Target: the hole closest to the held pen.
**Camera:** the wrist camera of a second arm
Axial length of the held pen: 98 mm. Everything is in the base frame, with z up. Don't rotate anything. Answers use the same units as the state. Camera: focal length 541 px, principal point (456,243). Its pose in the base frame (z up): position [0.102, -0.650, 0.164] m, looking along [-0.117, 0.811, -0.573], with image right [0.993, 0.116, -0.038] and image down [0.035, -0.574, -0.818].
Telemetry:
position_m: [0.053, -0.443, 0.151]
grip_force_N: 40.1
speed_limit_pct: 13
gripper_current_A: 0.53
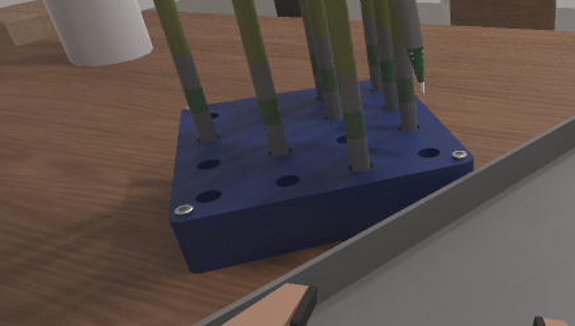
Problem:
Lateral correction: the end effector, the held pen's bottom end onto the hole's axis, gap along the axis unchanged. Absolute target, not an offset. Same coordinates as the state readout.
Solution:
[0.053, -0.442, 0.151]
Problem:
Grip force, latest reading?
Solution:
40.1 N
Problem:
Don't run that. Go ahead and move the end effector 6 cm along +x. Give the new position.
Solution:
[0.113, -0.443, 0.151]
